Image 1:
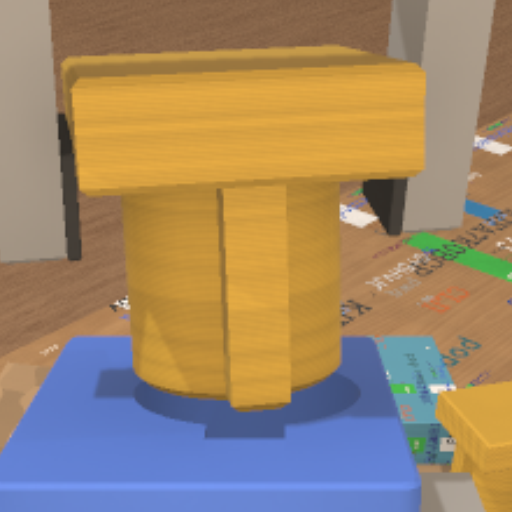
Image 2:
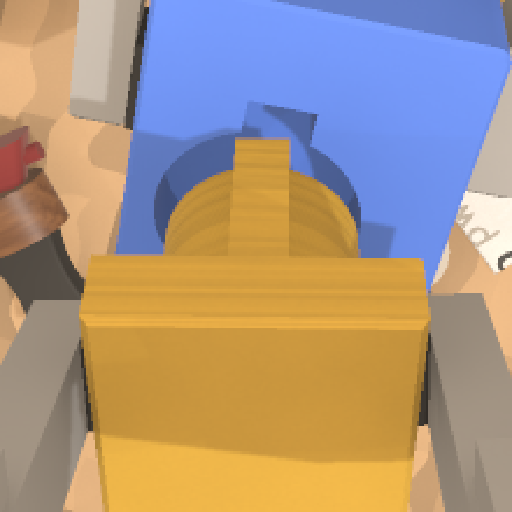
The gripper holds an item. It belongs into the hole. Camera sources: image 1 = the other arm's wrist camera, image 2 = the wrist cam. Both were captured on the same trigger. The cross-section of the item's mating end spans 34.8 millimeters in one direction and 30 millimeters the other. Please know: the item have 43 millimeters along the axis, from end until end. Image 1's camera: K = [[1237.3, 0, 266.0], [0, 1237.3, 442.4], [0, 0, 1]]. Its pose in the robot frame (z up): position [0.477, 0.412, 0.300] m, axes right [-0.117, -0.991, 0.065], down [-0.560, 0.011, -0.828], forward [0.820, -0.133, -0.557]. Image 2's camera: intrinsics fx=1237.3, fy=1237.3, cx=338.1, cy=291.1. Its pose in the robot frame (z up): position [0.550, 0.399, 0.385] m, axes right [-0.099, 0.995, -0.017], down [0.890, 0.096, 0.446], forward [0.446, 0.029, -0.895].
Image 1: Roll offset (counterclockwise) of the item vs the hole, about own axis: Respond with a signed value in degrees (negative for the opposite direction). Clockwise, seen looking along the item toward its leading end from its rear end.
10
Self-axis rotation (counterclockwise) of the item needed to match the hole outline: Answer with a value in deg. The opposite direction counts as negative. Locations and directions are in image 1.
-10
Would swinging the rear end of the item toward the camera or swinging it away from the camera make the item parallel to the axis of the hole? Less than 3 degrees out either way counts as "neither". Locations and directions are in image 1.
neither
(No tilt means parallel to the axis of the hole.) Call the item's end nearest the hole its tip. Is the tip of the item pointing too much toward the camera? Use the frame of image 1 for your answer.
No
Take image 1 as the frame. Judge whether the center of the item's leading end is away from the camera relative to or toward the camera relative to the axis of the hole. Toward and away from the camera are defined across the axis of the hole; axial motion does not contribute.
Away
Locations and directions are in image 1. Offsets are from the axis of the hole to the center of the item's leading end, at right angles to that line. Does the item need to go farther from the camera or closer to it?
Closer to the camera, by 2.1 mm.
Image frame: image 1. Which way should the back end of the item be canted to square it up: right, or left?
It should be canted right.
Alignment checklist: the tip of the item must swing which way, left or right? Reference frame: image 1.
left
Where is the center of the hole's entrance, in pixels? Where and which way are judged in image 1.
(247, 390)
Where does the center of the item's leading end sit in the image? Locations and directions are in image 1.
(237, 368)
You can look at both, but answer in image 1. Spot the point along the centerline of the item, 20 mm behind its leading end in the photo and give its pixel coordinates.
(232, 230)
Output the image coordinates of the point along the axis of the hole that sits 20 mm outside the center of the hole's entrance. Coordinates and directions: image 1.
(246, 252)
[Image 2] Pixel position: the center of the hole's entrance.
(257, 218)
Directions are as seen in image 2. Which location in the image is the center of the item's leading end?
(262, 240)
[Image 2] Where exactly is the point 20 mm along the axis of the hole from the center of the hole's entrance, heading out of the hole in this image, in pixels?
(249, 304)
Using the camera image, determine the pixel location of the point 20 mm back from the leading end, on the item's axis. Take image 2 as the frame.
(259, 326)
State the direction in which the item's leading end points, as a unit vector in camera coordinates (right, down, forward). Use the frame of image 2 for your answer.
[-0.03, -0.65, 0.76]
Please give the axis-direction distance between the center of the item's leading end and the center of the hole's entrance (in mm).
2.7
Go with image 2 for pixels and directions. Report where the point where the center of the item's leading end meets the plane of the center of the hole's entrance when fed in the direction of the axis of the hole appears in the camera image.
(263, 230)
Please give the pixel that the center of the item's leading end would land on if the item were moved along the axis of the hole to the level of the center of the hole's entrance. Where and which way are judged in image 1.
(237, 386)
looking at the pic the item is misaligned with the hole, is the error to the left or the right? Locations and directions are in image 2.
to the right
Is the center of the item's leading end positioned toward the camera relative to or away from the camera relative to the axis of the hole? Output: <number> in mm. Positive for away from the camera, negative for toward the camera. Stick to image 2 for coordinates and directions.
2.2
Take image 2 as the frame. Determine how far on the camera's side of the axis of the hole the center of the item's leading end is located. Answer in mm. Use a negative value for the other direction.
-2.2
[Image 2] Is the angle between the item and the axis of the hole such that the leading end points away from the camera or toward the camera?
Away
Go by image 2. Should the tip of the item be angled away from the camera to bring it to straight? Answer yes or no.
no
